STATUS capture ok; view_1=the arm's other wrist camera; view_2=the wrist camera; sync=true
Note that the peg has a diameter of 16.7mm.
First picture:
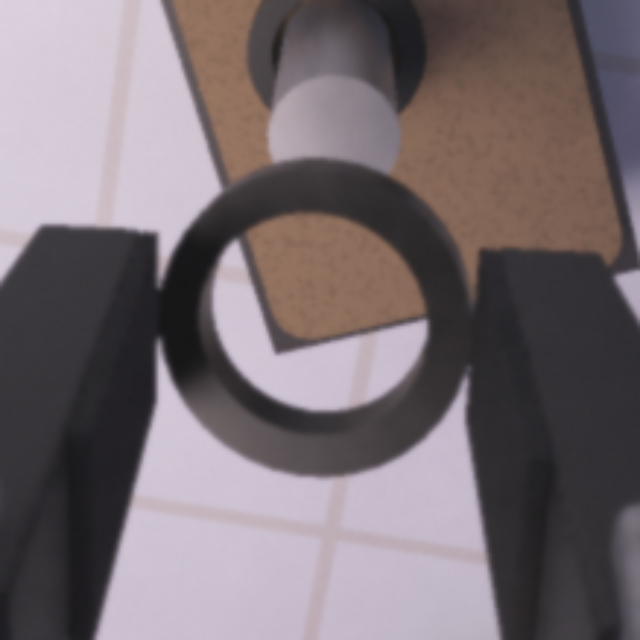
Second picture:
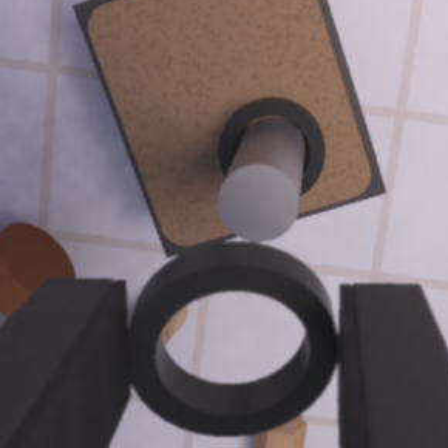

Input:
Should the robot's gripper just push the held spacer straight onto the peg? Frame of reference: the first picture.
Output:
Not yet. Swing the held spacer's tail end 6.3° right and 10.0° farther from the camera, pivoting on its leading end. Then slide it straight on.
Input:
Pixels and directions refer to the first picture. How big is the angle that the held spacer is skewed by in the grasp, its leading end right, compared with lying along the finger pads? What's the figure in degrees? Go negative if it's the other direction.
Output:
+6.4
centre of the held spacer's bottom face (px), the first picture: [320, 305]
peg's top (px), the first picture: [334, 138]
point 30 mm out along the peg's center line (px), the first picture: [331, 239]
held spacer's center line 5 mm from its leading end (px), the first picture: [313, 323]
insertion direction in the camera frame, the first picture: [0.04, -0.27, 0.96]
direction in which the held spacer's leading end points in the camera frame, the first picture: [0.15, -0.09, 0.98]
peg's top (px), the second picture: [258, 203]
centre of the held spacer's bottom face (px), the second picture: [234, 326]
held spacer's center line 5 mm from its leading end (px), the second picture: [233, 352]
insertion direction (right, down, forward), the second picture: [0.02, -0.17, 0.99]
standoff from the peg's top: 45.7 mm
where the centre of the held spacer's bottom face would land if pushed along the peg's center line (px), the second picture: [262, 207]
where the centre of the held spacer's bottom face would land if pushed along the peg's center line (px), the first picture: [326, 132]
